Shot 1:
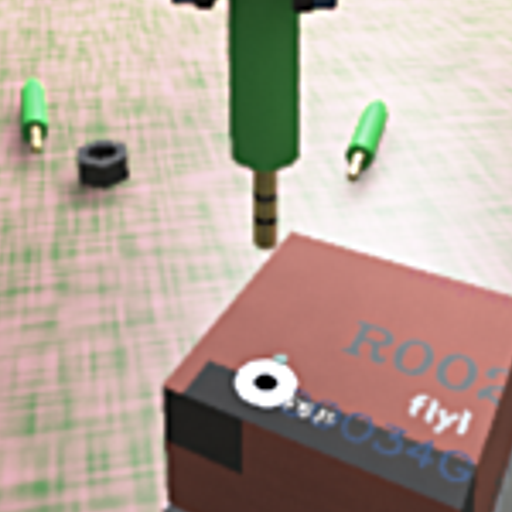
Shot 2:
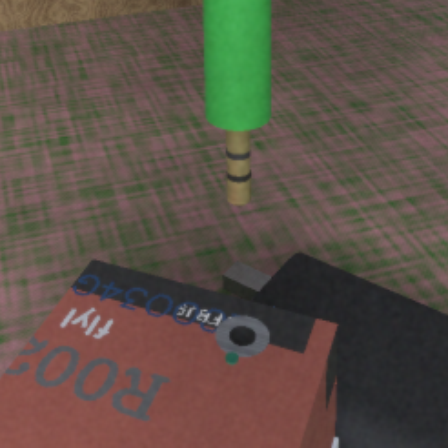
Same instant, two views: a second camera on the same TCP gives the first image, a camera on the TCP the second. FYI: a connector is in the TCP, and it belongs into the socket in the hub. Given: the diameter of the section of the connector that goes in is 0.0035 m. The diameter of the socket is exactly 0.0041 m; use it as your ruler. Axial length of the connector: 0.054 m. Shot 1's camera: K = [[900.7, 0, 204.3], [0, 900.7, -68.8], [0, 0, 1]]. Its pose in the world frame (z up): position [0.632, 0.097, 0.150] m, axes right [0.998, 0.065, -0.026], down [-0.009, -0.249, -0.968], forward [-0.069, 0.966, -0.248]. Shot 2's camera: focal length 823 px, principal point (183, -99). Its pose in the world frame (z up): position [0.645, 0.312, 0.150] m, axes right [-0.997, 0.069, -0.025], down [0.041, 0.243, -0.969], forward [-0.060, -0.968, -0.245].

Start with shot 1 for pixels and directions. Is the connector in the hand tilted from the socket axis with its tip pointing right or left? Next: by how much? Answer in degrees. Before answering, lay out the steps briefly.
Tip at (266, 245)
30 mm back along its center line: (263, 41)
If it were straight, that would be at (264, 40)
The difference has a component of 0.2 px left
At about 7.78 px/mm, that's 0.2 / 7.78 = 0.0 mm
Its upper end leans asin(0.0 / 30) = 0° that way
So: 0 deg

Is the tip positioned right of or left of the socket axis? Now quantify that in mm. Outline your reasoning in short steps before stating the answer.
Tip at (266, 245), socket at (265, 382)
Gap along the axis ≈ 22.9 mm
Pushed straight in, it lands at (267, 386)
Its miss has a component of 1.7 px right
Scale that way ≈ 6.96 px/mm
Offset = 1.7 / 6.96 = 0.2 mm
So: right, 0.2 mm

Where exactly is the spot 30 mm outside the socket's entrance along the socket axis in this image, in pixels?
(263, 196)

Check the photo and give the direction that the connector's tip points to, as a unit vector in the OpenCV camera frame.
[0.03, 0.97, 0.26]

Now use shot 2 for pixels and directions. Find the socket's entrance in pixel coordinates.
(242, 336)

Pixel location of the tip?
(239, 201)

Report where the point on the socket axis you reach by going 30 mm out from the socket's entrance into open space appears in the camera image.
(240, 160)

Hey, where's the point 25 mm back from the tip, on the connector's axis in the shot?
(237, 42)

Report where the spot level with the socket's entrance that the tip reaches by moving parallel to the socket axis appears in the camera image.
(240, 332)
